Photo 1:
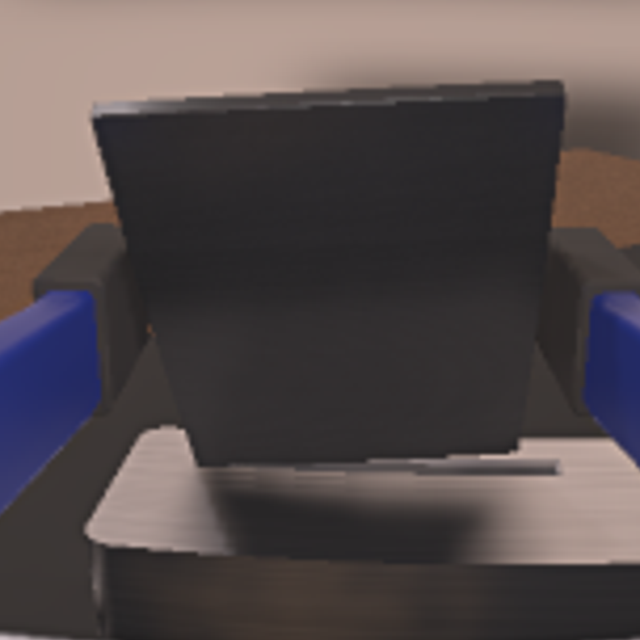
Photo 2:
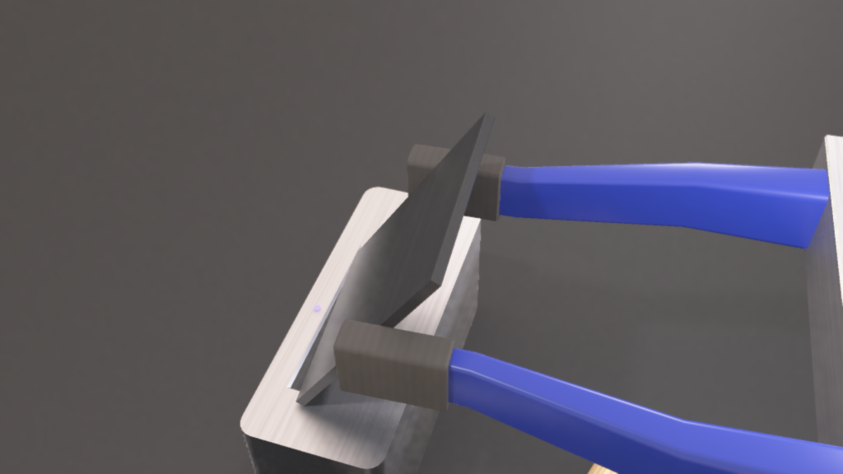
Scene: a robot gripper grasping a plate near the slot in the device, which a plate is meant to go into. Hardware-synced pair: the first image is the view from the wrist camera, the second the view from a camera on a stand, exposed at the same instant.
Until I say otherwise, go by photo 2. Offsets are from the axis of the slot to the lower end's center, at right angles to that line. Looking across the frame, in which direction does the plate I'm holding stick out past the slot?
To the left.
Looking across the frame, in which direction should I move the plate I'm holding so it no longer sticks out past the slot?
To the right.
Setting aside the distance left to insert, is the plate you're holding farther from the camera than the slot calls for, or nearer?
Nearer
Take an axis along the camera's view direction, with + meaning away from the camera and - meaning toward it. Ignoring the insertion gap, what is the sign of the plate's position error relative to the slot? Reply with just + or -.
-
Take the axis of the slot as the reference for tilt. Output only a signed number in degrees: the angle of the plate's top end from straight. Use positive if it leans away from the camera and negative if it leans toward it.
-17
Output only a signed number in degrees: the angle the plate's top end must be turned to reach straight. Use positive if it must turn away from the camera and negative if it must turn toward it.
17
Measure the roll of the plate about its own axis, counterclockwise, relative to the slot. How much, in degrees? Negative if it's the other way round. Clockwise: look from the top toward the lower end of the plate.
+4
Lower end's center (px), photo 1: (356, 456)
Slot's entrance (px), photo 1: (393, 465)
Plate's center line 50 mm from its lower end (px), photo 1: (338, 245)
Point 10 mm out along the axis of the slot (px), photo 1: (394, 410)
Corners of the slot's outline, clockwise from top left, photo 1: (231, 452), (555, 461), (559, 473), (227, 464)
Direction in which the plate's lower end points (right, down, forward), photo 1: [0.04, 0.75, 0.66]
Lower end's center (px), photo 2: (331, 324)
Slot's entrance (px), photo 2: (335, 313)
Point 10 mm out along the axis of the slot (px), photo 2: (332, 290)
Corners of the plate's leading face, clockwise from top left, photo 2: (356, 253), (363, 257), (303, 406), (295, 402)
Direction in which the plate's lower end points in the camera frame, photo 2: [-0.48, 0.47, 0.74]
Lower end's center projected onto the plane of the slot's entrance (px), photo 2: (332, 329)
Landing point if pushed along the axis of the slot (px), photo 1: (356, 468)
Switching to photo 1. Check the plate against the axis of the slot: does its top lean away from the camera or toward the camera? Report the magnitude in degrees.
Toward, 32°
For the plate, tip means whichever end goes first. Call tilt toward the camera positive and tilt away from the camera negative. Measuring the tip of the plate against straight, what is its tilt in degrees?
-32°
